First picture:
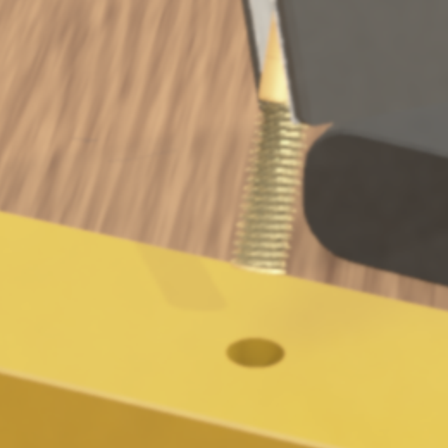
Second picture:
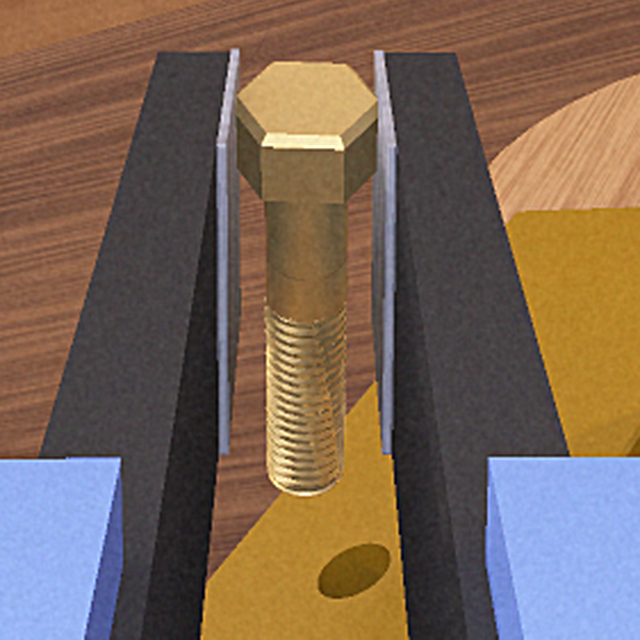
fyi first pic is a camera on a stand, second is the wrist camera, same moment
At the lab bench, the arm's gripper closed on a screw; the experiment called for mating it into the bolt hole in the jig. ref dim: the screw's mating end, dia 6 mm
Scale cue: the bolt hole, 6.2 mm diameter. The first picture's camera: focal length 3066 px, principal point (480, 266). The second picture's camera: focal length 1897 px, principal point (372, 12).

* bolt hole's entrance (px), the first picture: (255, 352)
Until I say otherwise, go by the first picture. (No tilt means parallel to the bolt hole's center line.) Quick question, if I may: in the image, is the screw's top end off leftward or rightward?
It is off 8° rightward.
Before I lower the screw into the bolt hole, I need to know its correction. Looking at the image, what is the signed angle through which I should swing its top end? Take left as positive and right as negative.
8°
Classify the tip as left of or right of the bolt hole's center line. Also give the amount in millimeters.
0.0 mm
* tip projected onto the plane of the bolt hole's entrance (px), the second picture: (353, 570)
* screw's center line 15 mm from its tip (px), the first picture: (281, 127)
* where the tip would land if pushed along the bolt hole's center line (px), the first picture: (255, 352)
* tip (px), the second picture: (305, 470)
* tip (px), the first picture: (257, 270)
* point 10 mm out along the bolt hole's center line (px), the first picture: (257, 269)
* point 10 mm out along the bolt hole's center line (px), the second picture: (304, 468)
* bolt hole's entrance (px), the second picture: (353, 570)
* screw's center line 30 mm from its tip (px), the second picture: (306, 158)
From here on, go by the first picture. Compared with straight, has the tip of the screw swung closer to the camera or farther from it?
closer
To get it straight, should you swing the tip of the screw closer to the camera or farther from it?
farther
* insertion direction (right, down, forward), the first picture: [-0.06, 0.87, 0.49]
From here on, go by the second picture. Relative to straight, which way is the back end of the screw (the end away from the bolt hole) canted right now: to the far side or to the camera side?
Camera side
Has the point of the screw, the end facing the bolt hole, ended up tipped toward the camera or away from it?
Away from it
